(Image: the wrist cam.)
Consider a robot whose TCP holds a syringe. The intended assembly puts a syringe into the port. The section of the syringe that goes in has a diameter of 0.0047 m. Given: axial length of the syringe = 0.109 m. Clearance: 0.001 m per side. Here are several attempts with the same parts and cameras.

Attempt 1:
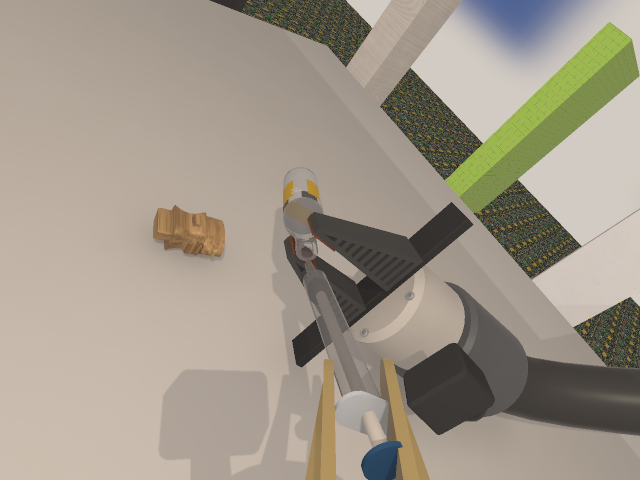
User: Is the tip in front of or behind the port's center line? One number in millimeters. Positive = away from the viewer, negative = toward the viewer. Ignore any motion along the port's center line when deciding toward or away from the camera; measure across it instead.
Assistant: 6
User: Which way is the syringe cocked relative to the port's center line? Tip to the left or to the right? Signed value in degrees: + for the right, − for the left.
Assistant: -8
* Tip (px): (308, 263)
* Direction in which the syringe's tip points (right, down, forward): [-0.21, -0.41, 0.89]

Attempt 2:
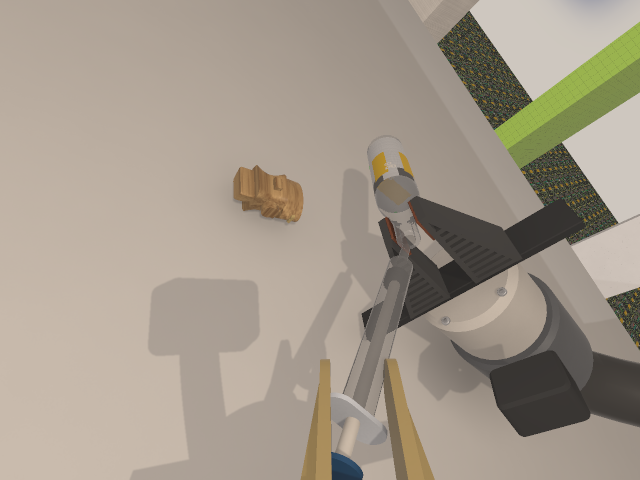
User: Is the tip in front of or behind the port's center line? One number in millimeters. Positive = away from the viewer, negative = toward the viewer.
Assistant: 3
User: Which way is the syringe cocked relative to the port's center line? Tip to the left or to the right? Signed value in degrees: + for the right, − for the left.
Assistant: 17
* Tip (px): (406, 246)
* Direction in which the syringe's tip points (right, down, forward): [0.34, -0.53, 0.78]
